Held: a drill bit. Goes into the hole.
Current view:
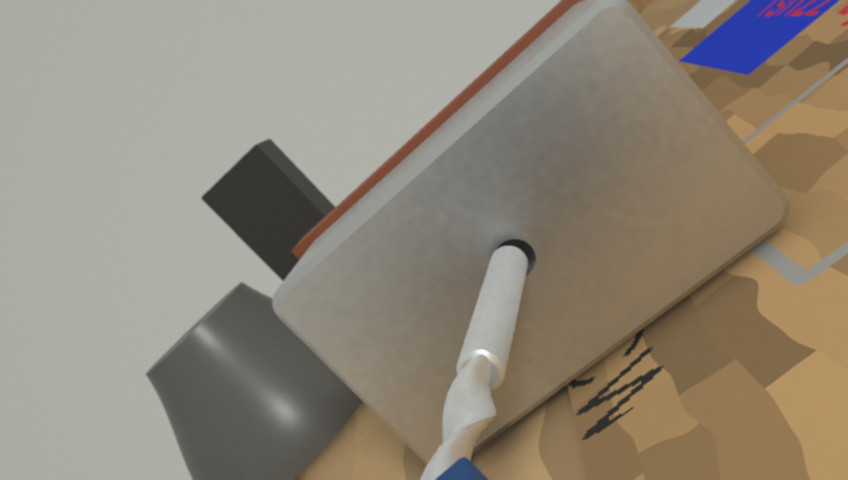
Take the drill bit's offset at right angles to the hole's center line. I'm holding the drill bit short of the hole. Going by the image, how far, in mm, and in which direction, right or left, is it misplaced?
1 mm, left

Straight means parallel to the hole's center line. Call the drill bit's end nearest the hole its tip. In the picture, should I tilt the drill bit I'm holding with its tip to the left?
Yes

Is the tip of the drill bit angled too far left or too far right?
Too far right

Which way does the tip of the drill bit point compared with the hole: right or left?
Right

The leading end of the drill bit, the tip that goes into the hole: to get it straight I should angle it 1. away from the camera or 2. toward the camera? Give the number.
1
